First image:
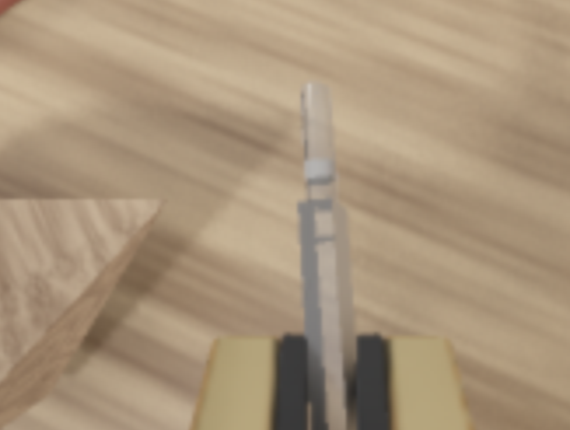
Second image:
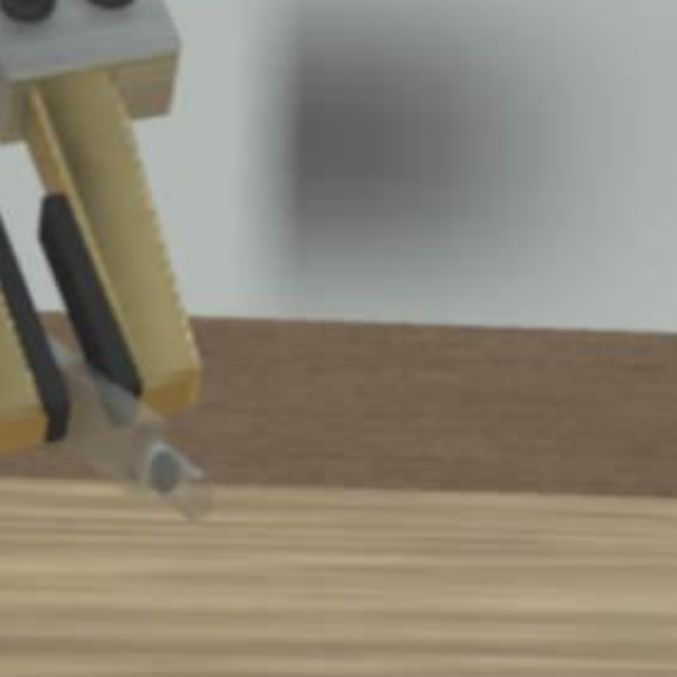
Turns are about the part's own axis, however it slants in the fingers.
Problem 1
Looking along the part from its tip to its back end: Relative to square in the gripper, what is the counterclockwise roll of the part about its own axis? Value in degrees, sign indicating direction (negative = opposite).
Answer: -13

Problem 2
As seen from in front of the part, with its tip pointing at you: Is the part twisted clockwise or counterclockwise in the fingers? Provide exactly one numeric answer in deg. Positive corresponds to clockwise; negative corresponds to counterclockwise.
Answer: 13
